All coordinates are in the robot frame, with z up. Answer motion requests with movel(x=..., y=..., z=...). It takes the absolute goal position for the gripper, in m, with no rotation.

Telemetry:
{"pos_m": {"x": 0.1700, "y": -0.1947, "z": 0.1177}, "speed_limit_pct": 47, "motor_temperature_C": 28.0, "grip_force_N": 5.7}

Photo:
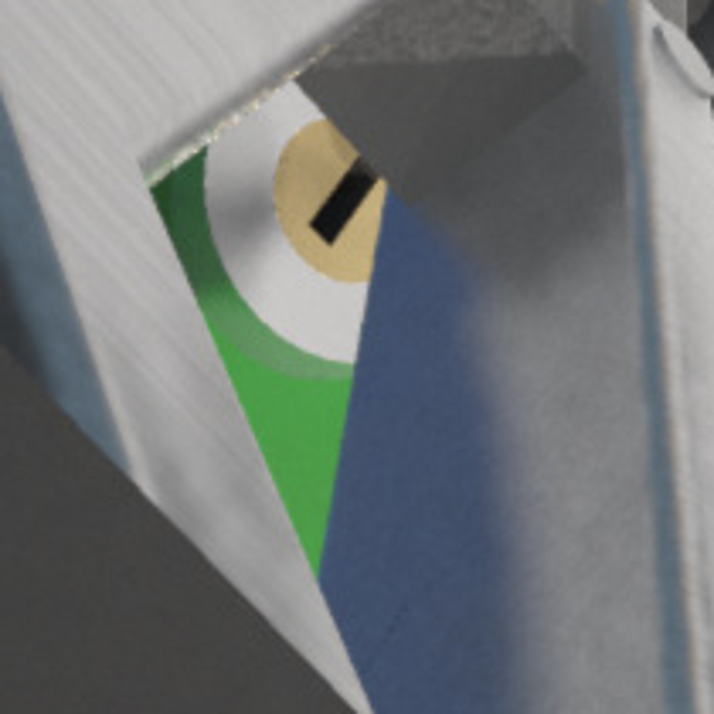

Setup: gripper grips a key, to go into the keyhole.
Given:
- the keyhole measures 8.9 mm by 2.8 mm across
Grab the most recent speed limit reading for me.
47%
